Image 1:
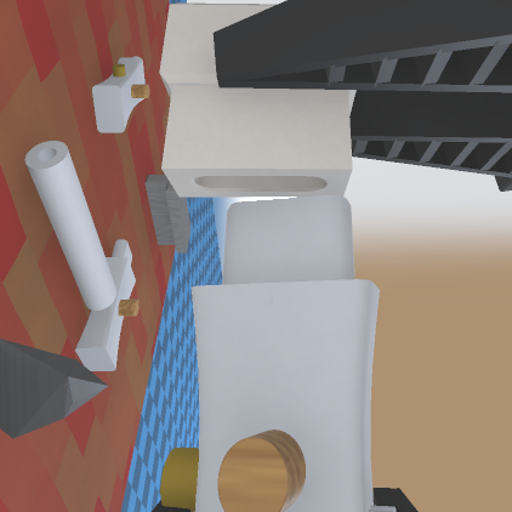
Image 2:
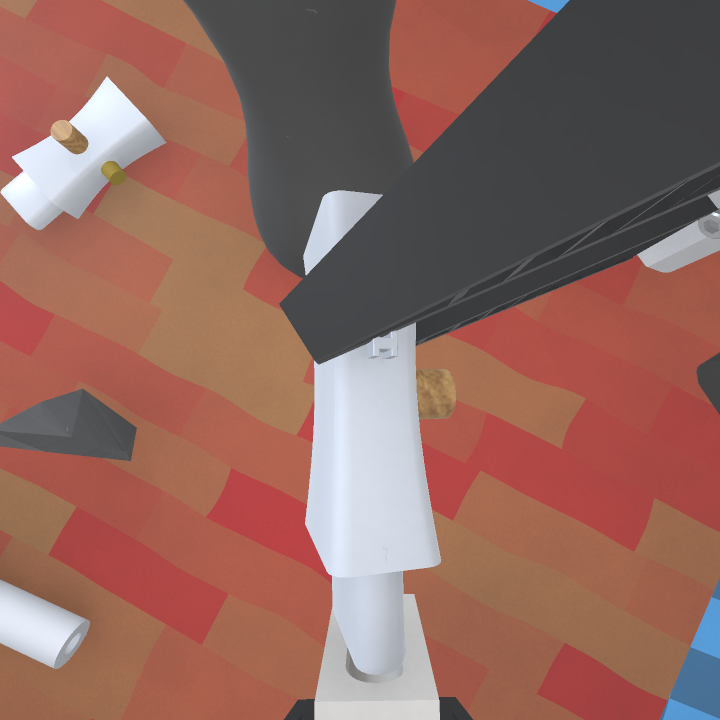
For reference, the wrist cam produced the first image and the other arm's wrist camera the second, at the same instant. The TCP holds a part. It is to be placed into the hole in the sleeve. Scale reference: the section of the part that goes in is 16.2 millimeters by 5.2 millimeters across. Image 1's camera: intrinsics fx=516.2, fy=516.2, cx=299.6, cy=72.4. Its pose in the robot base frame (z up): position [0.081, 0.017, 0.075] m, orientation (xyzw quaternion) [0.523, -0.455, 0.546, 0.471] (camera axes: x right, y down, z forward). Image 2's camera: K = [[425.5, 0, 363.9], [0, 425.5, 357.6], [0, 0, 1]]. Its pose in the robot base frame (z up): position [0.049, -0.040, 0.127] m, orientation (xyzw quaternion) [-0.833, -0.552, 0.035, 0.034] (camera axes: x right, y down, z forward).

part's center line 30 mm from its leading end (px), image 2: [359, 367]
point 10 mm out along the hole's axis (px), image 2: [373, 549]

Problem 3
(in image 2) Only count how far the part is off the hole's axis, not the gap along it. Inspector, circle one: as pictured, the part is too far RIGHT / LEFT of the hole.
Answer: Left

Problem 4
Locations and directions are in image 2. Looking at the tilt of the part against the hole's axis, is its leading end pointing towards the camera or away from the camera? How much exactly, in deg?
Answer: 0°
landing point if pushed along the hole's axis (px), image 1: [288, 186]
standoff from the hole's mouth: 2.2 mm
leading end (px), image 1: [288, 203]
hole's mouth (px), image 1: [259, 184]

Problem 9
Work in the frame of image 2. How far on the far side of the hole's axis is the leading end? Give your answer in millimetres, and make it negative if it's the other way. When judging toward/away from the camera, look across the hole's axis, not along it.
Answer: -3.7

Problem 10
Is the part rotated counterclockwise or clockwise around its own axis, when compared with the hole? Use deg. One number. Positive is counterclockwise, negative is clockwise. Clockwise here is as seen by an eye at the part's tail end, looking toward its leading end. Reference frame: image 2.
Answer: 15

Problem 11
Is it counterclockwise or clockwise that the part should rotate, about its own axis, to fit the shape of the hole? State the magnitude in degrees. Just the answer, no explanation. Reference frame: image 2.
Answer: clockwise, 15°
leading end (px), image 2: [364, 632]
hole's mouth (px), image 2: [375, 636]
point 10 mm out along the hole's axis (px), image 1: [256, 266]
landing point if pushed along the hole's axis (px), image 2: [365, 654]

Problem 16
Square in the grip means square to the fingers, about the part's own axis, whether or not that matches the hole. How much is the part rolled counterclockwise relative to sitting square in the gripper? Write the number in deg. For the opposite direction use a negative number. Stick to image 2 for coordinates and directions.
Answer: 15
